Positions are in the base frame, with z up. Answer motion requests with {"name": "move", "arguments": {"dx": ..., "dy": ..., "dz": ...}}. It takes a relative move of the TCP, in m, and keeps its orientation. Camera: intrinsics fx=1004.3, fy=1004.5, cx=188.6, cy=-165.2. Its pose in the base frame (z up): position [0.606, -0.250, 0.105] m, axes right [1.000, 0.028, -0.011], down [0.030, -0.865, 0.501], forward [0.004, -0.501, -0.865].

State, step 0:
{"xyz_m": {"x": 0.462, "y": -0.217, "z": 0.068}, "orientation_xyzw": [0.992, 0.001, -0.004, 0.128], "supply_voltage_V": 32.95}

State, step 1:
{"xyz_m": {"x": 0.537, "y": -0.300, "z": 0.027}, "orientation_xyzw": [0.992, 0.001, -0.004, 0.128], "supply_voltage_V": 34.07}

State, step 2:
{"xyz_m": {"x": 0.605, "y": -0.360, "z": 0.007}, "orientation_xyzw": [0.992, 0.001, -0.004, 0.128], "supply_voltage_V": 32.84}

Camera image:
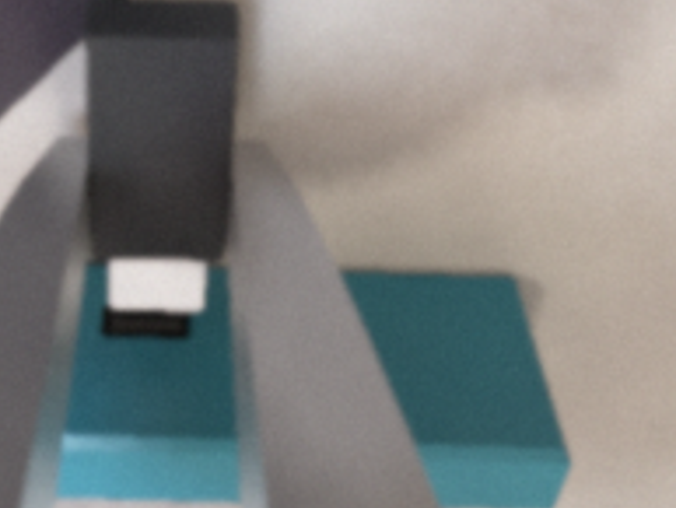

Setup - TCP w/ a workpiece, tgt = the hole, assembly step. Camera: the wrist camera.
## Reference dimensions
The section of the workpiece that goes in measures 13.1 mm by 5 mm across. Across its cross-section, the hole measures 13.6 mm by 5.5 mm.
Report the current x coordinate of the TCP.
0.605
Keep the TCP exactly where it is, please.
{"name": "move", "arguments": {"dx": 0.000, "dy": 0.000, "dz": 0.000}}
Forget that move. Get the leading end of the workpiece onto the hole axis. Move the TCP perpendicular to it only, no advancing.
{"name": "move", "arguments": {"dx": -0.002, "dy": 0.000, "dz": -0.003}}
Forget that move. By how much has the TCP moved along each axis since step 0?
{"x": 0.143, "y": -0.143, "z": -0.061}
